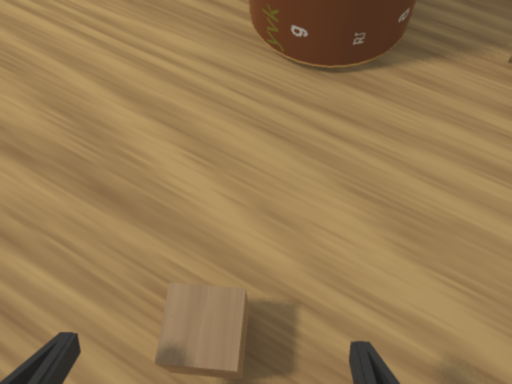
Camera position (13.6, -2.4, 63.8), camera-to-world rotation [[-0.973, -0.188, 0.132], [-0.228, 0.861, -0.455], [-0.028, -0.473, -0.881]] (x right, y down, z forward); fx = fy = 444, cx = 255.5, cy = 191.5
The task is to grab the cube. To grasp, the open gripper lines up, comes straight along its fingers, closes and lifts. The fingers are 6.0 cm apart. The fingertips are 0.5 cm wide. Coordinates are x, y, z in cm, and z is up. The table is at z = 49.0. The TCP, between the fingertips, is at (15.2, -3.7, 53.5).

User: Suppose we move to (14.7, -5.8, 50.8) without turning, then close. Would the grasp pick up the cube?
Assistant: Yes.

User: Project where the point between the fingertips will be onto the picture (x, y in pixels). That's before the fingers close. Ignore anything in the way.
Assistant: (256, 294)

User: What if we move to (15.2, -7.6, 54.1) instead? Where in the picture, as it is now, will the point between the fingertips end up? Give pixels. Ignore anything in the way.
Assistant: (252, 184)

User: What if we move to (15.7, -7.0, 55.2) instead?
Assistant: (221, 180)

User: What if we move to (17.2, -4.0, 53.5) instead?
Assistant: (131, 314)
